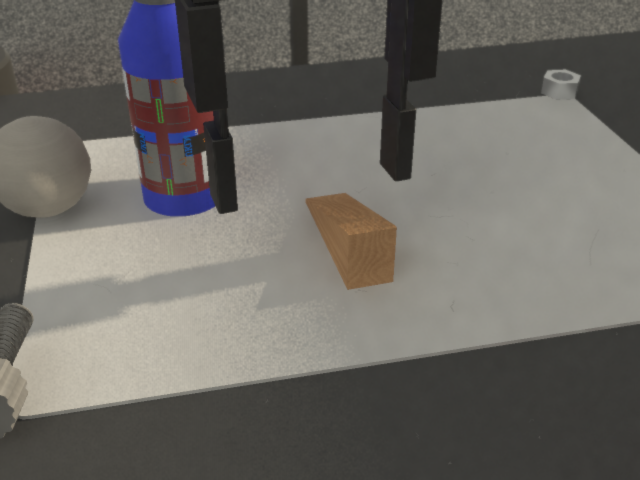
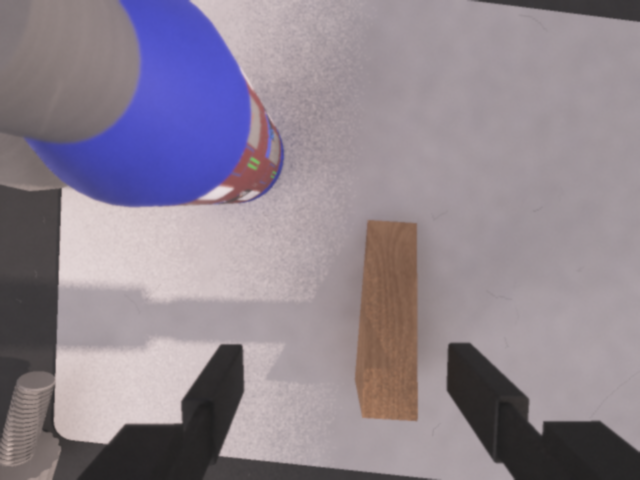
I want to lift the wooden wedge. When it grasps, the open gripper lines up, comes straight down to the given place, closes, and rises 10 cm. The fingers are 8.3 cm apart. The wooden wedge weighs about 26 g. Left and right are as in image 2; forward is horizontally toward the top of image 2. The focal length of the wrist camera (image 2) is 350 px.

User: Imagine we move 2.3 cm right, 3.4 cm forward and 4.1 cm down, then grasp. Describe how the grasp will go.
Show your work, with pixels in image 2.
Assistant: Open fingertips: (304, 267) and (465, 266)
Their height above the table: 0.6 cm
Way in: clear.
The fingers overlap it by 0.9 cm from their tips.
Width at the pads: 2.5 cm
Once gripped, the pads press on it head-on.
Weight: about 26 g
Center of mass: (386, 333), 3.3 cm horizontally from the middle of where it's gripped
The pads can hold that.
Answer: It's held firmly, and lifts cleanly.

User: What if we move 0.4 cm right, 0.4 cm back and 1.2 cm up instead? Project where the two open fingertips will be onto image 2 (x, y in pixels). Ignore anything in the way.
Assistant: (248, 392) and (467, 391)

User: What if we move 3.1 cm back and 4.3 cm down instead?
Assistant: (262, 384) and (415, 383)

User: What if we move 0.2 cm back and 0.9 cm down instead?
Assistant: (248, 362) and (438, 361)

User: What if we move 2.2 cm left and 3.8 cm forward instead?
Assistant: (186, 276) and (395, 275)

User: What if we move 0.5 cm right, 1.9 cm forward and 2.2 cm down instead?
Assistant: (264, 307) and (443, 306)

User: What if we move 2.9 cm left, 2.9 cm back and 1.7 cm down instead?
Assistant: (190, 409) and (368, 408)

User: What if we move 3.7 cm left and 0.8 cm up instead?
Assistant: (143, 378) and (357, 376)

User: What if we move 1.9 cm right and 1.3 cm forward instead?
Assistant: (289, 337) and (493, 336)
